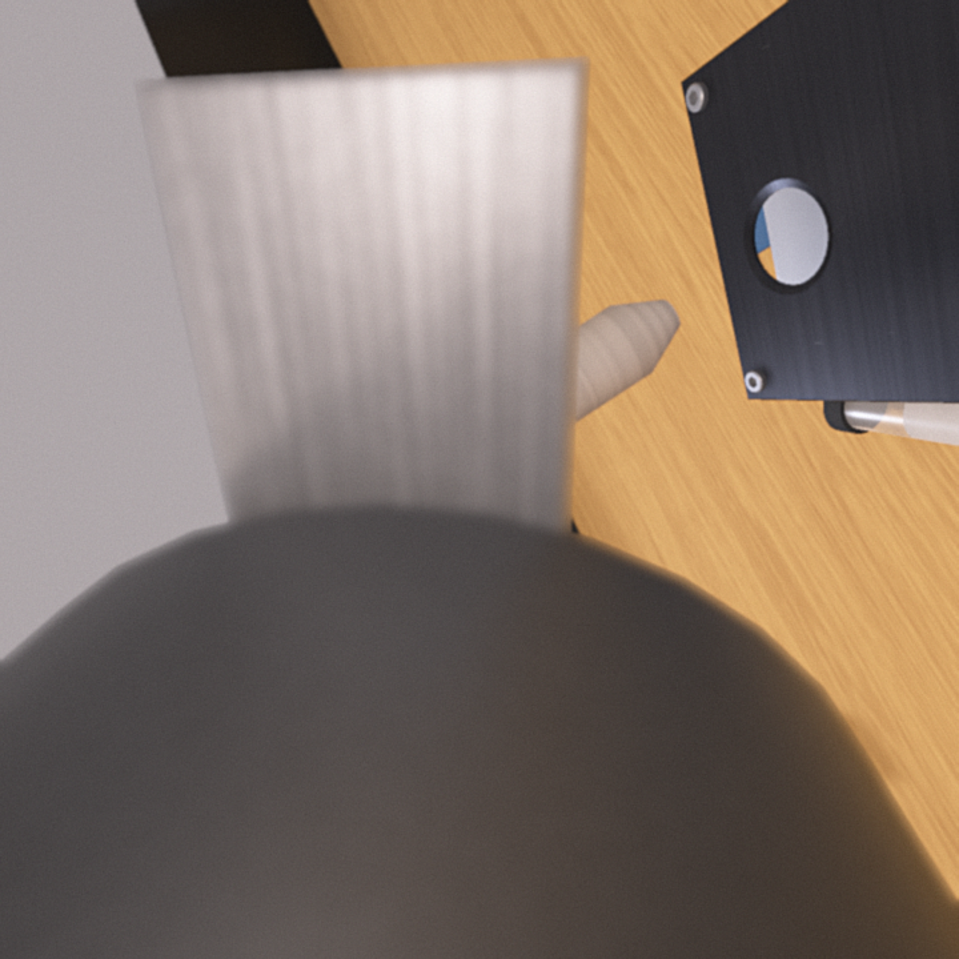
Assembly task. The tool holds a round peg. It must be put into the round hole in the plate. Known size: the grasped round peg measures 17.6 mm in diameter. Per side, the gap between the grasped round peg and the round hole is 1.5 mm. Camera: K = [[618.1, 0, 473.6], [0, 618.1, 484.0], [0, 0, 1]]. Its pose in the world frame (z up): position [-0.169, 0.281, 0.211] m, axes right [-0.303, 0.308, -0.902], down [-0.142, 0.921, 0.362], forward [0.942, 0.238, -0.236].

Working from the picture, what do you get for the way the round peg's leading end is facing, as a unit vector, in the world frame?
[-0.21, -0.25, -0.95]
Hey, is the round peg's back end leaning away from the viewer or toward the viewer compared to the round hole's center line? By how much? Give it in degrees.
13.1 degrees away
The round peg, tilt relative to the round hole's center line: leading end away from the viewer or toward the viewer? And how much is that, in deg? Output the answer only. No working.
13.1 degrees toward
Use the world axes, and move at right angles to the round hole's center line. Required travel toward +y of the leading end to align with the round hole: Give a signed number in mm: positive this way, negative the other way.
-7.4
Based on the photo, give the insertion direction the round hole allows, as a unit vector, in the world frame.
[0.00, 0.00, -1.00]
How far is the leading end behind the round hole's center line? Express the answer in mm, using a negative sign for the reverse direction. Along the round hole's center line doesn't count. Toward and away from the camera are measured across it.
+6.1
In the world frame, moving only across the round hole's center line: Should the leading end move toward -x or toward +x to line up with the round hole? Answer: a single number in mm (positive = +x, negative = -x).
-5.6
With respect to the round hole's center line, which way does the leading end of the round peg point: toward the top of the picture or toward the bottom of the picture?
up
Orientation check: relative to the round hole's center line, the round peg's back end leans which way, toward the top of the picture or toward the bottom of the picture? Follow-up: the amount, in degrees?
13.9 degrees down
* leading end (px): (670, 313)
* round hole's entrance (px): (784, 239)
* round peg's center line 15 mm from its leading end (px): (612, 351)
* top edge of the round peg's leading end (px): (662, 299)
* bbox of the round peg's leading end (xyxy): [660, 299, 680, 327]
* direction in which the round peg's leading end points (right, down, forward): [0.84, -0.55, -0.03]
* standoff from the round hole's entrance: 28.5 mm
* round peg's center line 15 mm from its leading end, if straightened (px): (612, 334)
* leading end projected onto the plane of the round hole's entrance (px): (771, 277)
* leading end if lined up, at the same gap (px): (678, 275)
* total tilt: 19.0 degrees
